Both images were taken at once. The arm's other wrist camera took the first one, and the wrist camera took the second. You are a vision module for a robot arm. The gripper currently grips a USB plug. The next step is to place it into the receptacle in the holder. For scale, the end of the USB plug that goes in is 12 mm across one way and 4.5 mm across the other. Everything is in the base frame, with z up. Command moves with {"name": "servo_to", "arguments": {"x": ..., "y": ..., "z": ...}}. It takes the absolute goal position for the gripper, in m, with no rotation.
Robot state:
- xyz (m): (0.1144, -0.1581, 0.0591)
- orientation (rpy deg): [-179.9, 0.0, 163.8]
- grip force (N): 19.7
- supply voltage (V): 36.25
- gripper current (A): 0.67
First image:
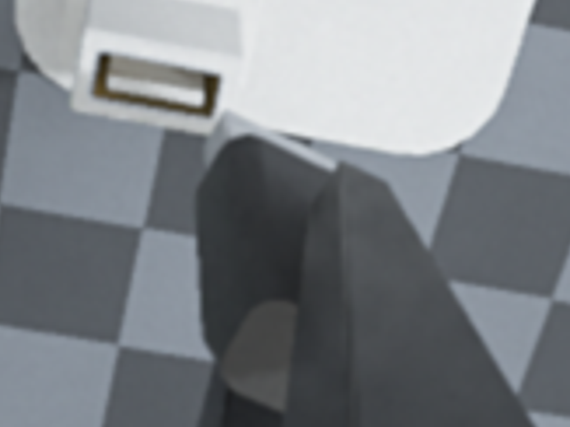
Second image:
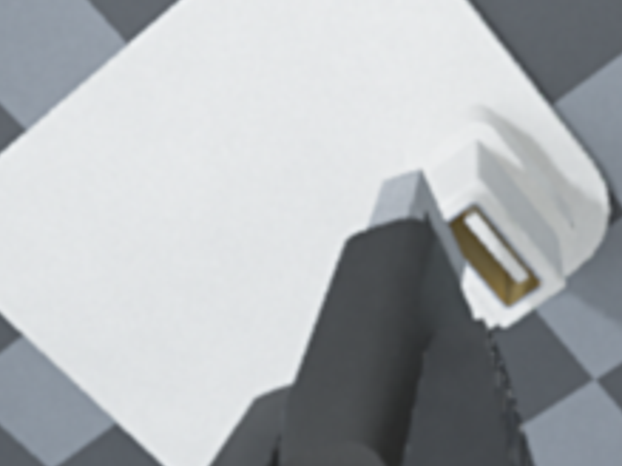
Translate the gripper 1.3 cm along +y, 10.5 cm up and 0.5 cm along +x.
{"name": "servo_to", "arguments": {"x": 0.1194, "y": -0.1451, "z": 0.1641}}
